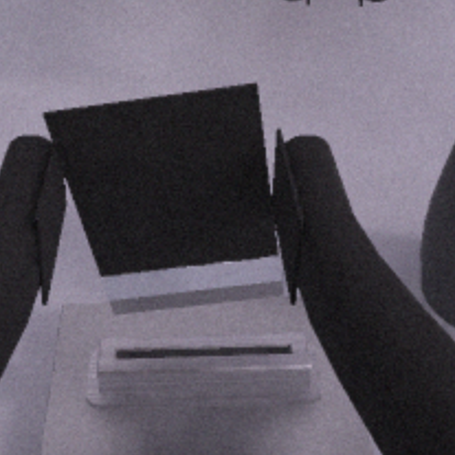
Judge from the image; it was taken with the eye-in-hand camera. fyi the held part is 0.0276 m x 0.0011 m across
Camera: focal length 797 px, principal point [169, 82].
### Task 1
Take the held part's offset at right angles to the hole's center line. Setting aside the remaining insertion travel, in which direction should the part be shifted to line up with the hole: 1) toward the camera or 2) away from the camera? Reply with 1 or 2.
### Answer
1

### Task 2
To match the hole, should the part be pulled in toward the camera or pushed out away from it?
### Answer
Pulled in

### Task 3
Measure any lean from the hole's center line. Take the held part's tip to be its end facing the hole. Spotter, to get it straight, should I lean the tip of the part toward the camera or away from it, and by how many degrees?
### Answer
Toward the camera, 10°

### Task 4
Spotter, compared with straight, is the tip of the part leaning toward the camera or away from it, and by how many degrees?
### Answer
Away from the camera, 10°

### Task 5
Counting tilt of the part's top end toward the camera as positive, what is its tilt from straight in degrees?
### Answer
10°

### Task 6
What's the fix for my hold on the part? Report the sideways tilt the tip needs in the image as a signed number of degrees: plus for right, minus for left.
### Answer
-7°

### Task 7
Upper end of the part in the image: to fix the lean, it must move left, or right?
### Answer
right
